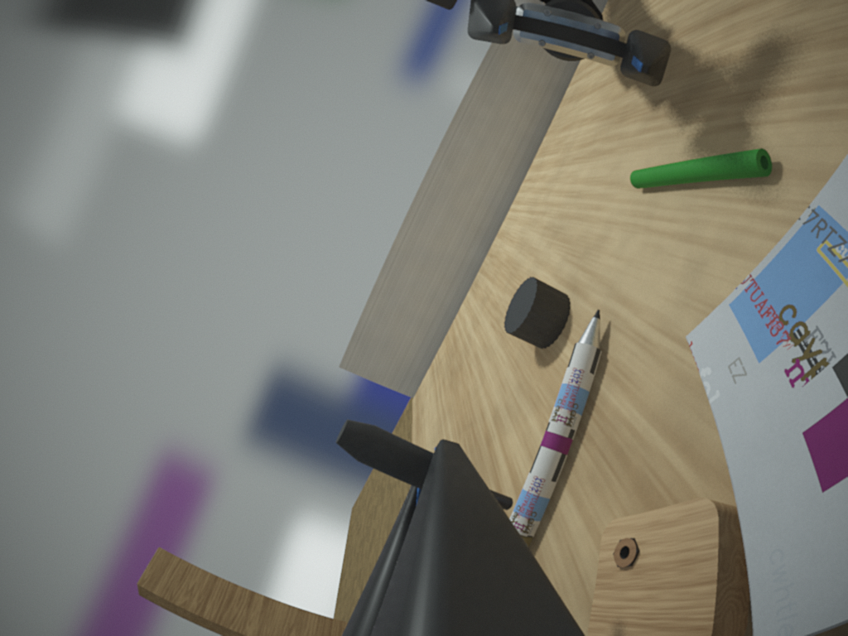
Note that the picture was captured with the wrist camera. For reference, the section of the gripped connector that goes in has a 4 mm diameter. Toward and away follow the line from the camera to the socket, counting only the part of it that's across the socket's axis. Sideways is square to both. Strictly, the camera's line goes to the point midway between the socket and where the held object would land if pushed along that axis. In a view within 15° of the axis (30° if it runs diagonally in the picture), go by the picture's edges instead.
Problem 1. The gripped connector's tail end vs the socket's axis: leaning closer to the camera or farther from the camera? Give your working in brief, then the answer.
If it were straight, the gripped connector would be seen about 60° from end-on
It's seen about 58° from end-on
Its tail end leans 60 - 58 = 2° closer to the camera, so its tip points farther from the camera
Final answer: closer

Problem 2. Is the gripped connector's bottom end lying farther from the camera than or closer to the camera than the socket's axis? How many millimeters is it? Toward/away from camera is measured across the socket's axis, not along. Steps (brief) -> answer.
Tip at [510, 504], socket at [624, 552]
Gap along the axis ≈ 43.0 mm
Pushed straight in, it lands at [613, 528]
Its miss has a component of 16.7 px farther from the camera
Scale that way ≈ 2.08 px/mm
Offset = 16.7 / 2.08 = 8.0 mm
Final answer: 8.0 mm farther

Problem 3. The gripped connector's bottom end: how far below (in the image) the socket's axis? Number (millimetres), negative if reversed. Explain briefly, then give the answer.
Tip at [510, 504], socket at [624, 552]
Gap along the axis ≈ 43.0 mm
Pushed straight in, it lands at [613, 528]
Its miss has a component of 21.9 px up in the image
Scale that way ≈ 2.98 px/mm
Offset = 21.9 / 2.98 = 7.3 mm
Final answer: -7.3

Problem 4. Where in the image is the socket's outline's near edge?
[629, 553]

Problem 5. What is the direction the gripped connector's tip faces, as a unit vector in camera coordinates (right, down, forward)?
[0.87, 0.48, 0.14]

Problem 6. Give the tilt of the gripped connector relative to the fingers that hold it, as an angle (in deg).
94
